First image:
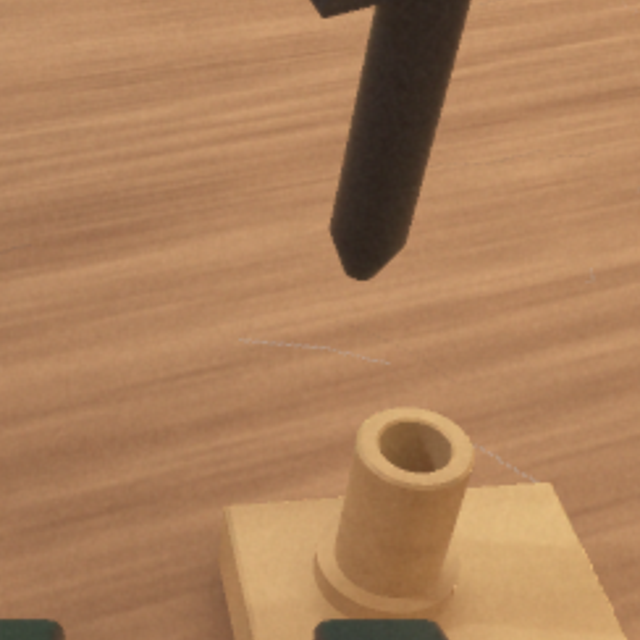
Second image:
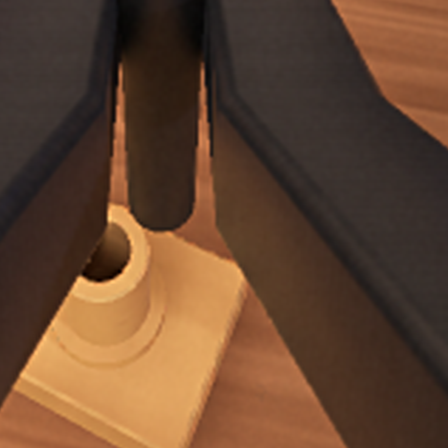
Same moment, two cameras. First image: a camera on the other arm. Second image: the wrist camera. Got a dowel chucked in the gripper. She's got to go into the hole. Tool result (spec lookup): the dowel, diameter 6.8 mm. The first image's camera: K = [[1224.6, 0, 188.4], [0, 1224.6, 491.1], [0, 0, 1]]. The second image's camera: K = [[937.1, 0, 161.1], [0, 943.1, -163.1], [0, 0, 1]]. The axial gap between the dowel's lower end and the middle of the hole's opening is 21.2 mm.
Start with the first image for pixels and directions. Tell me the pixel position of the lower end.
(359, 270)

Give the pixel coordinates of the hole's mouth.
(416, 444)

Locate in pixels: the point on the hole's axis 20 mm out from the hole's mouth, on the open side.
(456, 284)

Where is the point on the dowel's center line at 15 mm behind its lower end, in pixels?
(394, 121)

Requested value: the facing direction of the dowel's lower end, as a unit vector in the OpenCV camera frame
[-0.08, 0.65, 0.75]

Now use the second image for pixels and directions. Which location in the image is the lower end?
(161, 218)

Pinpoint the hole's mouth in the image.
(101, 249)

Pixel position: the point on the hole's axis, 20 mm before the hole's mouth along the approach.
(92, 178)

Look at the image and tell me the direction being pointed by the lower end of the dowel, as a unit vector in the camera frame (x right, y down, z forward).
[0.00, 0.74, 0.67]

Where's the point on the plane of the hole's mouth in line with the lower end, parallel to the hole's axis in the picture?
(161, 291)

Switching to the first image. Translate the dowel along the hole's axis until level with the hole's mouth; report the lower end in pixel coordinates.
(328, 442)

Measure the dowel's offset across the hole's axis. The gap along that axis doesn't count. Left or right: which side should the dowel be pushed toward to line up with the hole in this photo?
right

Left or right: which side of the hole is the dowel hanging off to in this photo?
left

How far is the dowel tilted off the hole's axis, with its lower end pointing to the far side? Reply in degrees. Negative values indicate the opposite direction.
+2

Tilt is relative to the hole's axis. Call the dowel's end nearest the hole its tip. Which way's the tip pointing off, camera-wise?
Away from the camera.

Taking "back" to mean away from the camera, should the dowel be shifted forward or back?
back

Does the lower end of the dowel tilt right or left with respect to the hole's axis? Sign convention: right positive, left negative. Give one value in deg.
-3

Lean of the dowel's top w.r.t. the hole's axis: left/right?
right
